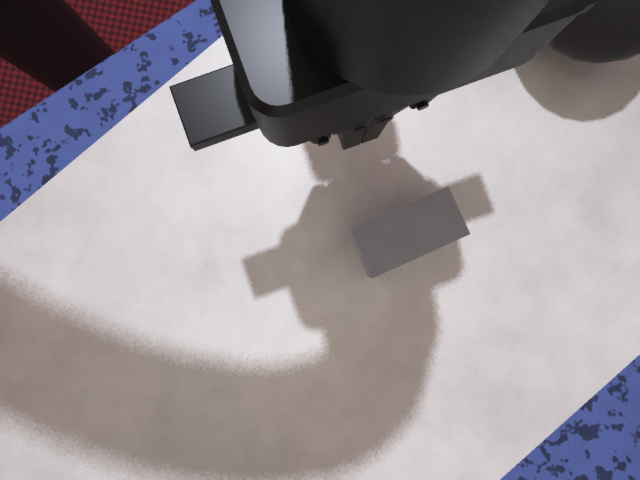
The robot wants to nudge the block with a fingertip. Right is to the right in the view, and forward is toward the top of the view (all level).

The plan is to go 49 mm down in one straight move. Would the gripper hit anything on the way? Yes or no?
Yes
